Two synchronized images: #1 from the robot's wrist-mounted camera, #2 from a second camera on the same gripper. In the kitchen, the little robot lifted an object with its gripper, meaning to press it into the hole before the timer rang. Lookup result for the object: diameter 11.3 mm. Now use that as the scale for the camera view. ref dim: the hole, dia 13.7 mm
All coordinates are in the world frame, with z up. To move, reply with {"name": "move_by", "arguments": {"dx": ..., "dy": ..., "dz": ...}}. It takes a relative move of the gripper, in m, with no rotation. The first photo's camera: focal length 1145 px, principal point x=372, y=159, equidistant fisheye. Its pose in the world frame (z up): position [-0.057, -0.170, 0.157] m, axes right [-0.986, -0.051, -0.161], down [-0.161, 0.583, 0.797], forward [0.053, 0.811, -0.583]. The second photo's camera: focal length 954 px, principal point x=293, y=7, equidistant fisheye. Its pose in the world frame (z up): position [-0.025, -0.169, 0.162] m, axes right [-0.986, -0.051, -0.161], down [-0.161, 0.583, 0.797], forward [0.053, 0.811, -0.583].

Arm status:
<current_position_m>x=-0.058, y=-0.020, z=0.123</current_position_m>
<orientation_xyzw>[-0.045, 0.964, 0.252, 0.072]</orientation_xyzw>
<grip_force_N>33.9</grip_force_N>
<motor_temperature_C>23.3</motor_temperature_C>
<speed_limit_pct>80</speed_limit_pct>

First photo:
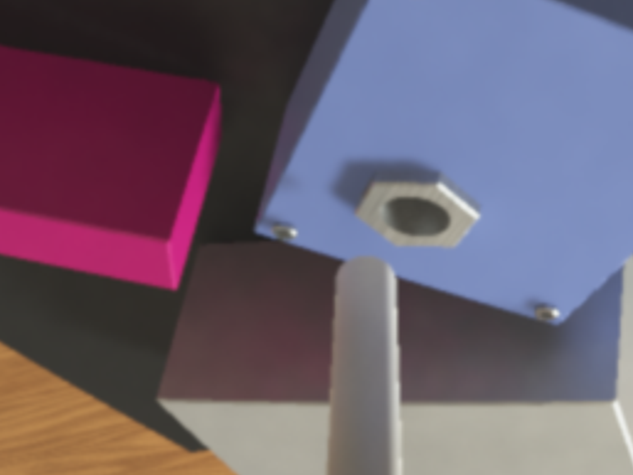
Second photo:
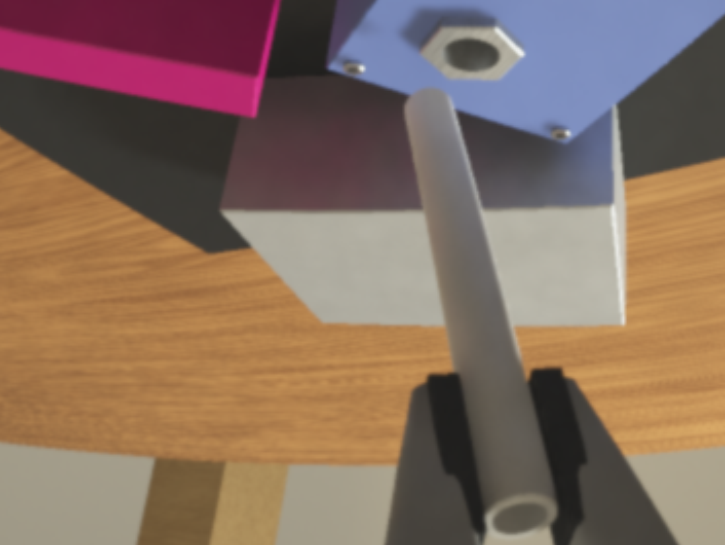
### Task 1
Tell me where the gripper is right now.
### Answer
x=-0.058, y=-0.020, z=0.123
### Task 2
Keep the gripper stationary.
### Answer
{"name": "move_by", "arguments": {"dx": 0.000, "dy": 0.000, "dz": 0.000}}
